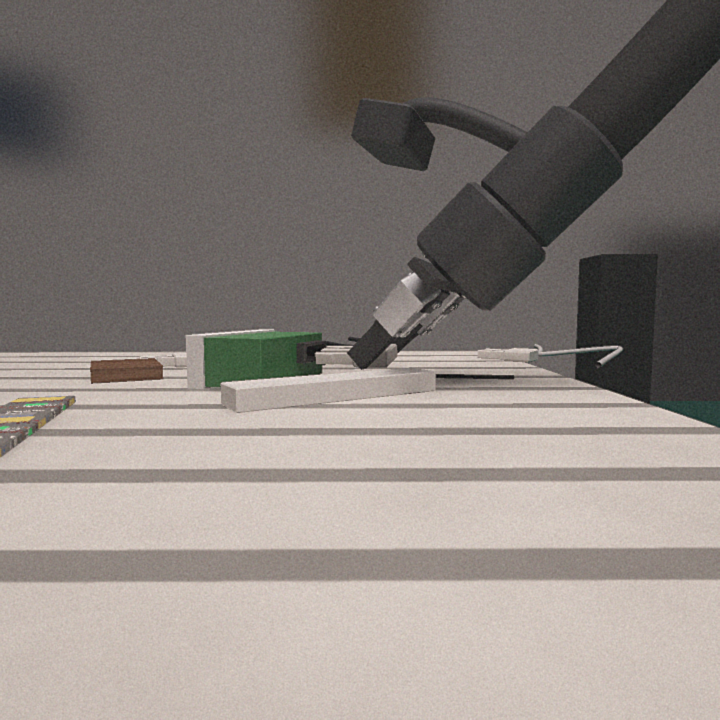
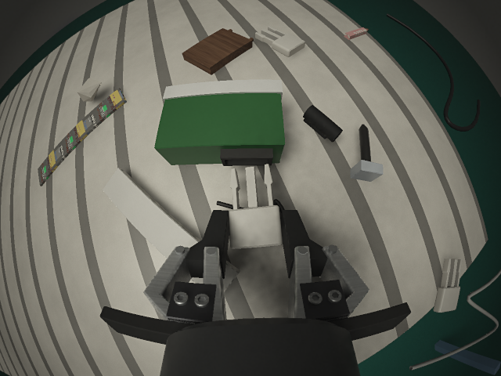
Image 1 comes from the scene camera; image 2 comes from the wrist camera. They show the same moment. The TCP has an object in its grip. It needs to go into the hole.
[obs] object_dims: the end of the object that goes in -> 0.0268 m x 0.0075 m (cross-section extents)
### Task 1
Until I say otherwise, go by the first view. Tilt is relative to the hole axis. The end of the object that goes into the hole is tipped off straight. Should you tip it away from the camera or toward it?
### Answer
away

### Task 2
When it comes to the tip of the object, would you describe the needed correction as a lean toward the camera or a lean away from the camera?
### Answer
Away

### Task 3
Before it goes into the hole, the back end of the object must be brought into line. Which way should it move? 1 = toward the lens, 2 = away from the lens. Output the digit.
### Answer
1

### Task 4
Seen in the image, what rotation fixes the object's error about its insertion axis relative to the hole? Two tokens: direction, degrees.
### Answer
clockwise 7

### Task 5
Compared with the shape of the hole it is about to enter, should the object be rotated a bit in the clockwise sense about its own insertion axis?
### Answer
Yes

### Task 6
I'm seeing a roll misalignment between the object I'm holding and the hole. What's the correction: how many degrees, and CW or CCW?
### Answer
7° CW

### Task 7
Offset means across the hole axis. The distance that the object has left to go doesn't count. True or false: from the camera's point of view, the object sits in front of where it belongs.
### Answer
False

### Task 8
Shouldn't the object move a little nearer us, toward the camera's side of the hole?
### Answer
Yes

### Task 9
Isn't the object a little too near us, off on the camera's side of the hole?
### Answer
No

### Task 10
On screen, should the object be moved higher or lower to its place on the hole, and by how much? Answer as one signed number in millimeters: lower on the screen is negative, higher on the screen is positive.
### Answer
+2.0 mm

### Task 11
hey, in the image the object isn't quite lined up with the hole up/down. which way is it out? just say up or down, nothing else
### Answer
down

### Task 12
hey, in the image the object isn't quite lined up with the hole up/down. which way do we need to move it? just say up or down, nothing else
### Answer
up

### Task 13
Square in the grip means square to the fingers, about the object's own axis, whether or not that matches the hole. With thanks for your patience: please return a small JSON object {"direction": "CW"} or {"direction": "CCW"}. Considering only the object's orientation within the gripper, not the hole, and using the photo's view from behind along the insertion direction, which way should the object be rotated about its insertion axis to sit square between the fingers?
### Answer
{"direction": "CW"}

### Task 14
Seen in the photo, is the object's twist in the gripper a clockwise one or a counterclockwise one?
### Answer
It's a counterclockwise twist.
